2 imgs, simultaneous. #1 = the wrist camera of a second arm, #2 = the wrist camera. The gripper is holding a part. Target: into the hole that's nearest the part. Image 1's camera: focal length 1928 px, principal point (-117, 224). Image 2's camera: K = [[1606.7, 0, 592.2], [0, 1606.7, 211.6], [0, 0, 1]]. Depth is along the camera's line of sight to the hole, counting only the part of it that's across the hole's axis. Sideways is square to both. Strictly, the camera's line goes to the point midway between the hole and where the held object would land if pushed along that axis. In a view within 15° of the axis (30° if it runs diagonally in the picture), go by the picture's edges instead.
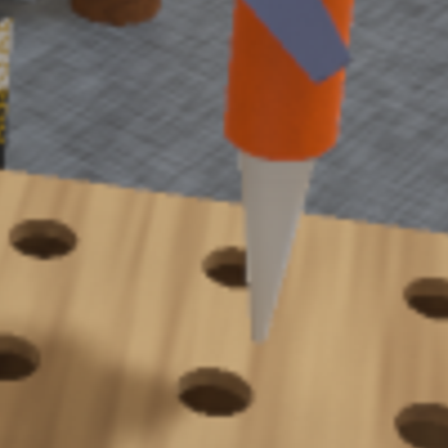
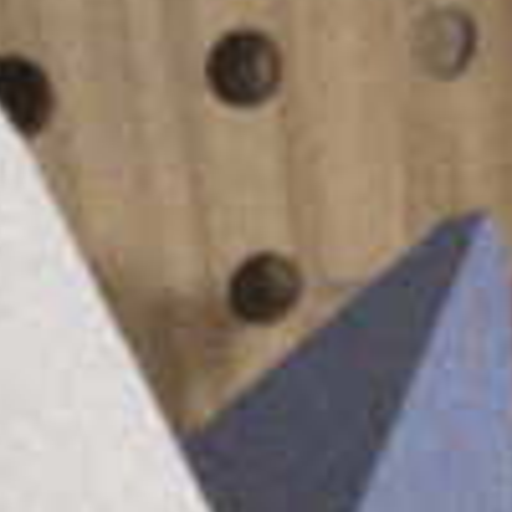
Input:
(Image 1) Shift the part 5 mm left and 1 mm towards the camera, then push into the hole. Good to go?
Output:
Not yet. Swing the part's back end 6° towards the camera, pivoting on its tip. Then make that move, and slide it straight in.
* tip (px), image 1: (258, 339)
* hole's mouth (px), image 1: (214, 391)
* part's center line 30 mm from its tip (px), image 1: (279, 137)
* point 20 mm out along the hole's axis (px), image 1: (229, 274)
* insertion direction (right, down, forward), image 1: [0.00, 0.82, 0.58]
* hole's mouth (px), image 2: (264, 289)
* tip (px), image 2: (327, 286)
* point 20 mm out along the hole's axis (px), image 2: (333, 325)
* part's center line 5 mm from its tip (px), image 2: (343, 291)
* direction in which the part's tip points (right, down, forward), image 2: [-0.54, -0.08, 0.84]
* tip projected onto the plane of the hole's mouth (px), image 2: (297, 271)
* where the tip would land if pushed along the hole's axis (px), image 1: (250, 391)
